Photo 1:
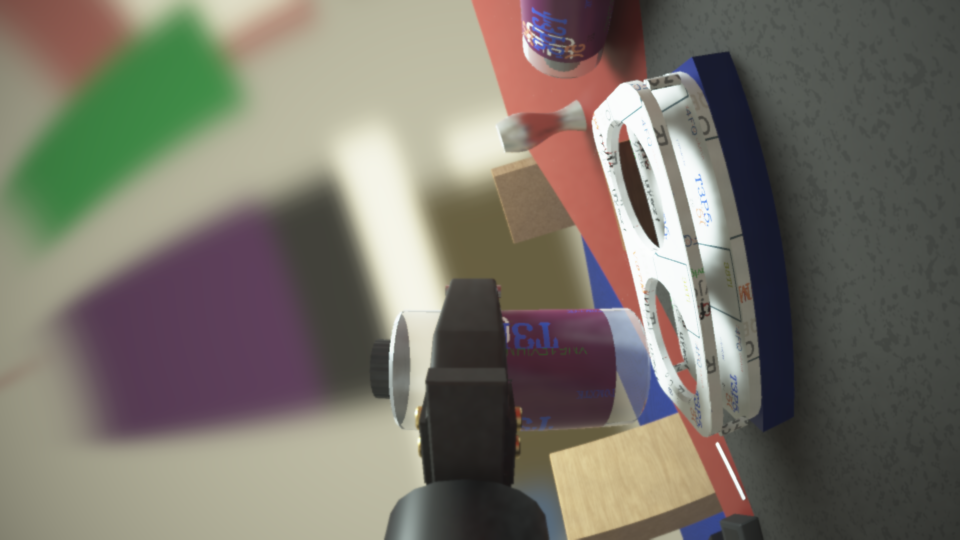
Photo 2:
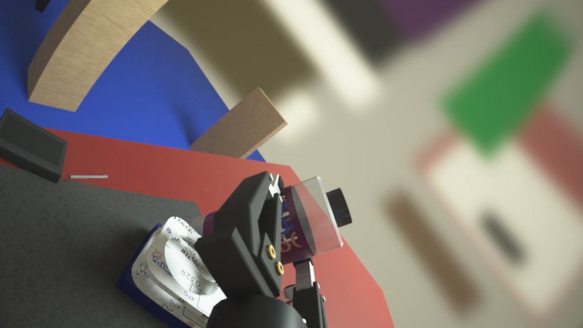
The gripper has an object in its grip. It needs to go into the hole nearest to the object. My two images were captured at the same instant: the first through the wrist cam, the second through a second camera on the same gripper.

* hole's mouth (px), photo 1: (668, 340)
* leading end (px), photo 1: (629, 366)
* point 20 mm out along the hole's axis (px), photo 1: (633, 352)
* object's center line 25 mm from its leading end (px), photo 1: (582, 368)
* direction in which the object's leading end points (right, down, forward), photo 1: [1.00, 0.00, 0.00]
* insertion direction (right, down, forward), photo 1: [0.95, -0.29, -0.10]
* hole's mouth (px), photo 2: (193, 263)
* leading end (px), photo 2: (205, 249)
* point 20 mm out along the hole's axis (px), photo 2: (207, 253)
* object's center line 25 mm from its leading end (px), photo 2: (229, 243)
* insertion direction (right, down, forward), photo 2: [-0.79, 0.61, 0.13]
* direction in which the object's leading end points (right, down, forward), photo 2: [-0.94, 0.34, 0.09]
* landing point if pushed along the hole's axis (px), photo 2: (188, 261)
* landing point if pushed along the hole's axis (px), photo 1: (672, 351)

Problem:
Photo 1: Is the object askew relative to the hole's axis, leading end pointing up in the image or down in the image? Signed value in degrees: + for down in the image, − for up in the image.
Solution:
14

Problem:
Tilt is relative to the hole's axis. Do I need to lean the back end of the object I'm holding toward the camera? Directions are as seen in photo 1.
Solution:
No.

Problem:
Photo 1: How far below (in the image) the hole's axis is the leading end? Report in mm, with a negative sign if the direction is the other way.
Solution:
6.1

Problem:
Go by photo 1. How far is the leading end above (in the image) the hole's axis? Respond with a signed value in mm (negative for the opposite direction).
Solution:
-6.1
